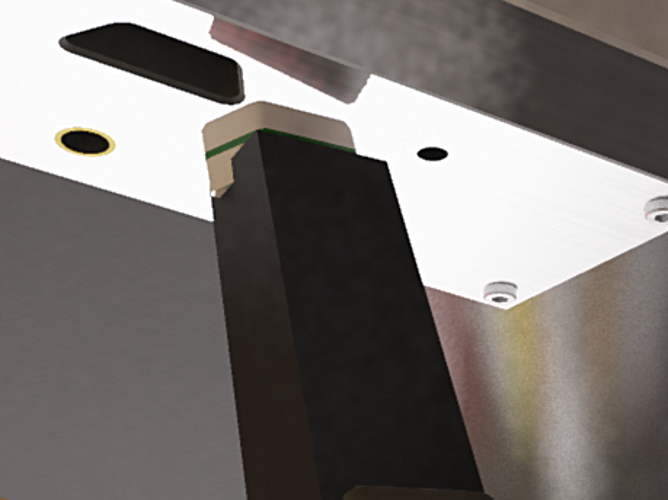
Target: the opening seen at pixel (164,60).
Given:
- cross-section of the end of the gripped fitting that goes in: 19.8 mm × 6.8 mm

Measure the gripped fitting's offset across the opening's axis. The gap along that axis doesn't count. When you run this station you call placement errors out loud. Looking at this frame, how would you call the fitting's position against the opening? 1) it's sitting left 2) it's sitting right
2
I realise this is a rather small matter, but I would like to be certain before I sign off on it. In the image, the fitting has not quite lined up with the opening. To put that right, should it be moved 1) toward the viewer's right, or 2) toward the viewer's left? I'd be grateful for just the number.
2
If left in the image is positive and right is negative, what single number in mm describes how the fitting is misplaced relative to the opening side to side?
-14.6 mm
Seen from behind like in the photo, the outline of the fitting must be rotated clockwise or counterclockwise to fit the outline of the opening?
counterclockwise
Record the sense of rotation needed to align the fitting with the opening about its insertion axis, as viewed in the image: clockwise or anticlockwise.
anticlockwise
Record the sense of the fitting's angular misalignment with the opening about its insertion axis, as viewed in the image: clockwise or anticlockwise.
clockwise
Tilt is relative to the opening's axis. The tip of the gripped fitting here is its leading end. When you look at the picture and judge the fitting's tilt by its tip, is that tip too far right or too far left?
The tip is too far left.
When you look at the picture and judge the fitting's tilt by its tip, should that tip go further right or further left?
The tip should go further right.
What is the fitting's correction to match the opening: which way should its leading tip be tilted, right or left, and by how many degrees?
Right, 12 degrees
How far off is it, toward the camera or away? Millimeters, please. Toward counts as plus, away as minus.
-3.4 mm
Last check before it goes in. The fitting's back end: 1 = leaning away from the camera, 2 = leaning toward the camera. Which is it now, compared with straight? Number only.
2
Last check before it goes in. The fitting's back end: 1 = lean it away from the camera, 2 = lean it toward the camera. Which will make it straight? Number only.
1
